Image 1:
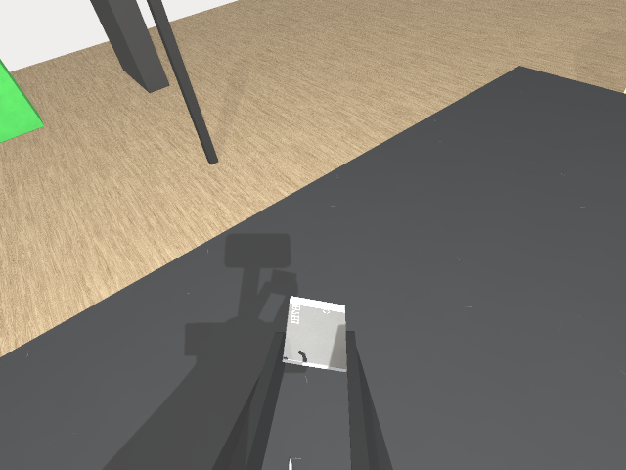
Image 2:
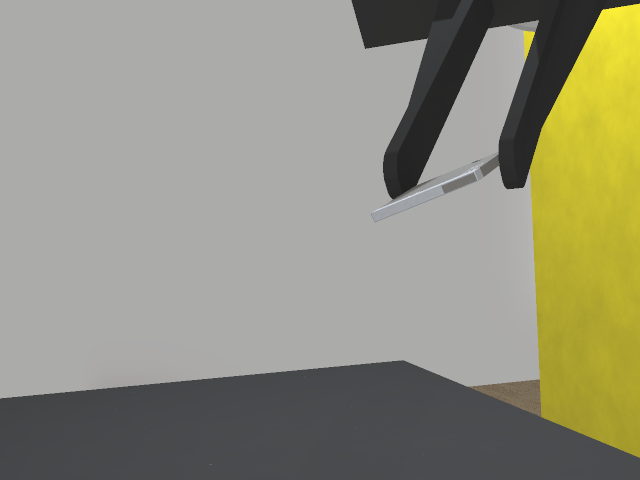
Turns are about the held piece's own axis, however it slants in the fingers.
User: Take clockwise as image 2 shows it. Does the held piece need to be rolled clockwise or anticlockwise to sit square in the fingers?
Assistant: clockwise
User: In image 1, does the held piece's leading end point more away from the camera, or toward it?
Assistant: away
